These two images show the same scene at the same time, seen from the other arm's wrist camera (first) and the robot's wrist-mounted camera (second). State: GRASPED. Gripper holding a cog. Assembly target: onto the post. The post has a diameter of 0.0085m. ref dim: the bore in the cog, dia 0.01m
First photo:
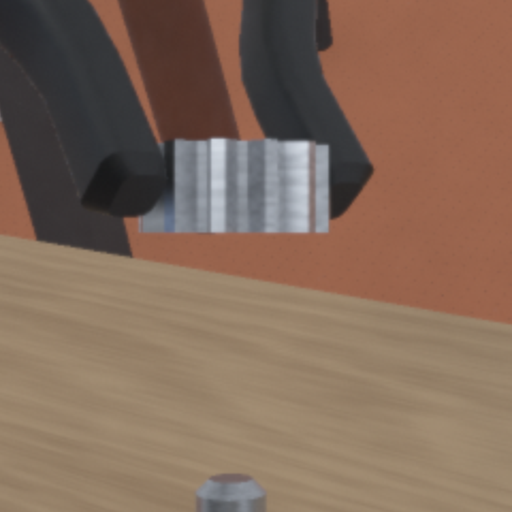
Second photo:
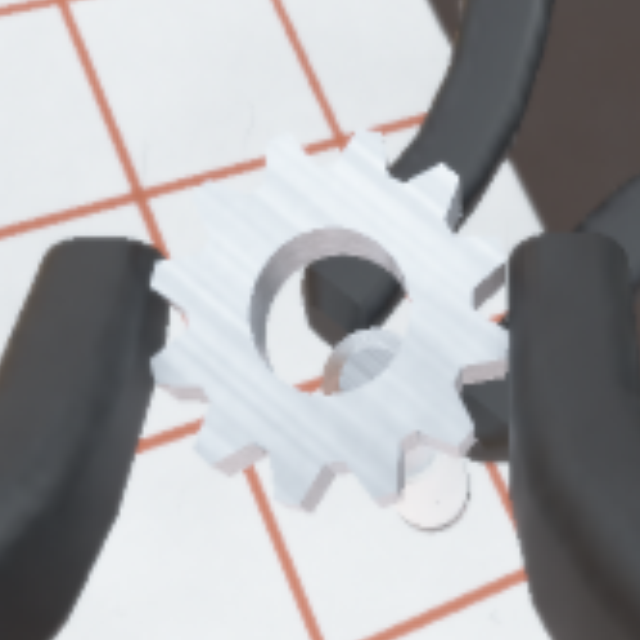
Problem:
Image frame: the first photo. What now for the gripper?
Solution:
It's lined up and straight, so guide it straight on.

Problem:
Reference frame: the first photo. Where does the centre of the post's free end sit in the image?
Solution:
[230, 478]

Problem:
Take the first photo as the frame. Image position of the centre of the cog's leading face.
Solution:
[233, 232]

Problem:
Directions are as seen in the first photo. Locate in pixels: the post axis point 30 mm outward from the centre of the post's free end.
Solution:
[231, 224]

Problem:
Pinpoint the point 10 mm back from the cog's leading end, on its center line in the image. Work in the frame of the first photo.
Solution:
[233, 147]

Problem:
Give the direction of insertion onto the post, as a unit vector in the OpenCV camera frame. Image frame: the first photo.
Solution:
[0.00, 1.00, 0.01]

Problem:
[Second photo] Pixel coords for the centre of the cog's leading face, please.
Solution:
[341, 331]

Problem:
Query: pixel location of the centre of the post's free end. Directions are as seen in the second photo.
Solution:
[372, 380]

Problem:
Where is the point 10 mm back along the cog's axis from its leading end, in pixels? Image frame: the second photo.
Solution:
[329, 309]

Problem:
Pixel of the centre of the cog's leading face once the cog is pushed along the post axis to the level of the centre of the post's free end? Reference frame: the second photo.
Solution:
[368, 381]

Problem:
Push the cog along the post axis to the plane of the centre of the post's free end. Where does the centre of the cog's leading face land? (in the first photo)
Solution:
[232, 477]
